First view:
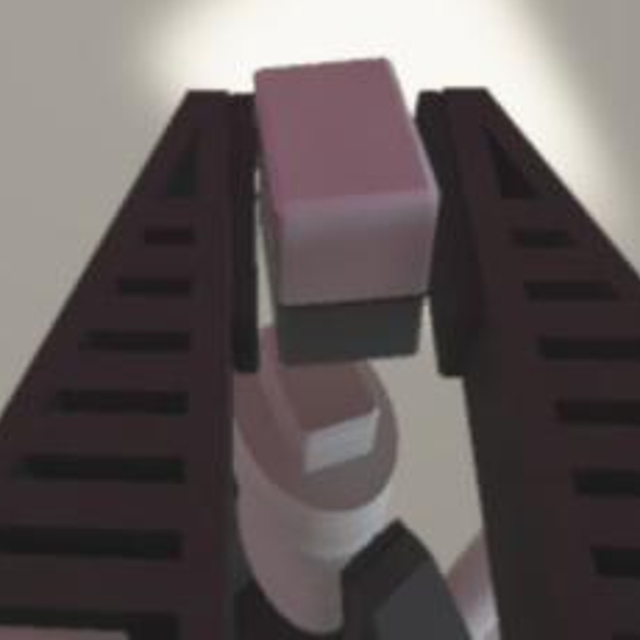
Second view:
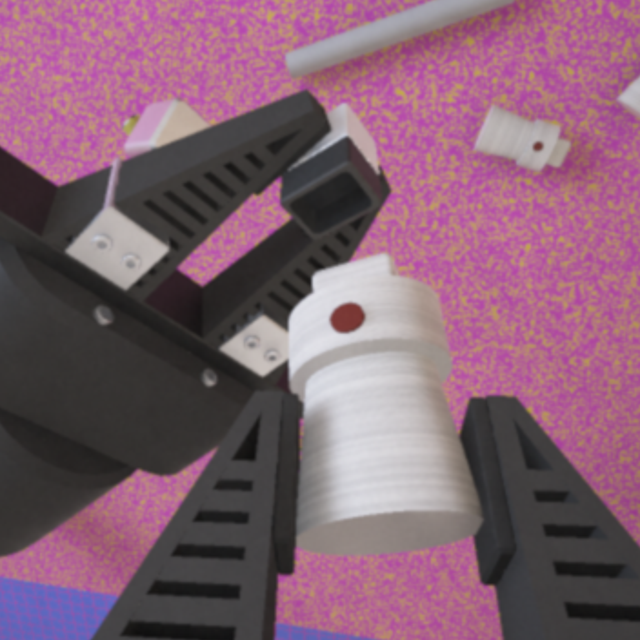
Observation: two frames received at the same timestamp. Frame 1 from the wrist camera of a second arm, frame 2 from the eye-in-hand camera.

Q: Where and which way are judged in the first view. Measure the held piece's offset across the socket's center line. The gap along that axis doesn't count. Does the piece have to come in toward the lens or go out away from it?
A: in
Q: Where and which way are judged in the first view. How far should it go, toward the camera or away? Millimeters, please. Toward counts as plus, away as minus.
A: +5 mm
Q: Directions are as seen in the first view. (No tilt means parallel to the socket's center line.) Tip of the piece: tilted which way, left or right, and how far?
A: 4° to the right
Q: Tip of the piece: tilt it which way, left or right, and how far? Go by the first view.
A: 4° to the left
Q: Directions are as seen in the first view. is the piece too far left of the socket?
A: yes
